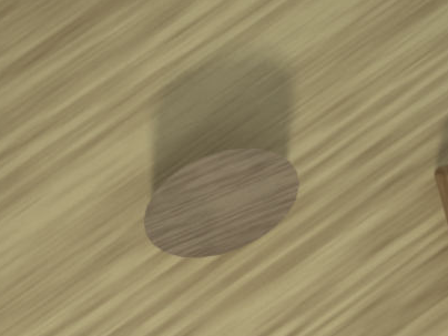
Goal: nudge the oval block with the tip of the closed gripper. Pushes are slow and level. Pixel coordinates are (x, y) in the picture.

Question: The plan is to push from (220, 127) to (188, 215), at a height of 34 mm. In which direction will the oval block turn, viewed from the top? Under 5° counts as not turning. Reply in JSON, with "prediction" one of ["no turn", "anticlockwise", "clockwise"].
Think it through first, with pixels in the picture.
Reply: In the picture, it goes mostly down.
The center of mass is at (219, 199).
The push's line passes left of the center of mass.
Pushing down, left of the center of mass, turns it counterclockwise.
Answer: {"prediction": "anticlockwise"}
